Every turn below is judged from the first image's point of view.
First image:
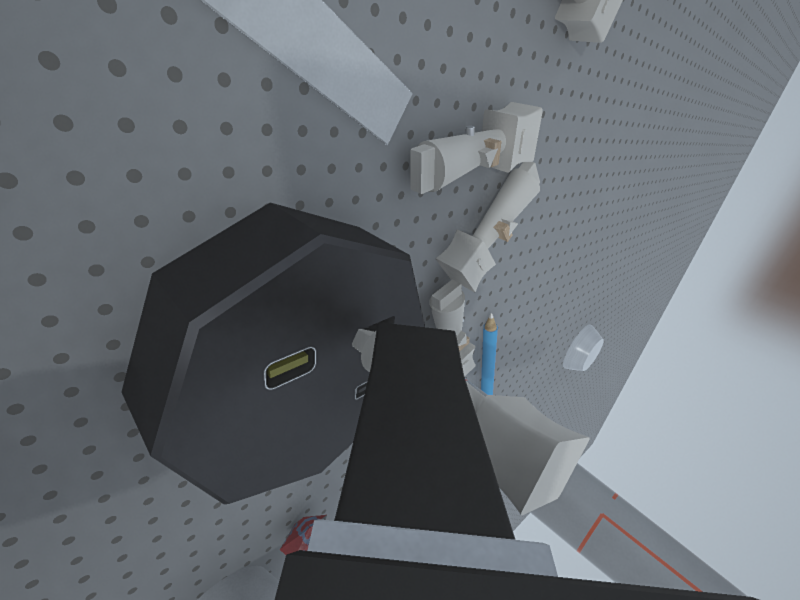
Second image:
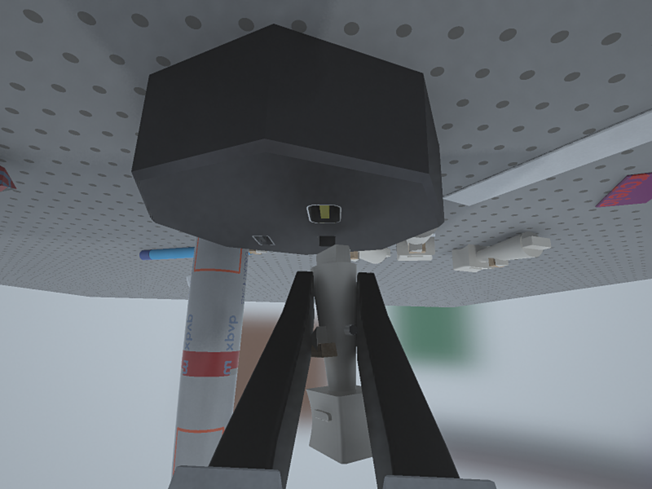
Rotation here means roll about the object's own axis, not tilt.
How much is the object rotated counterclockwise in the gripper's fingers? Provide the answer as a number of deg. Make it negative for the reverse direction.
-30
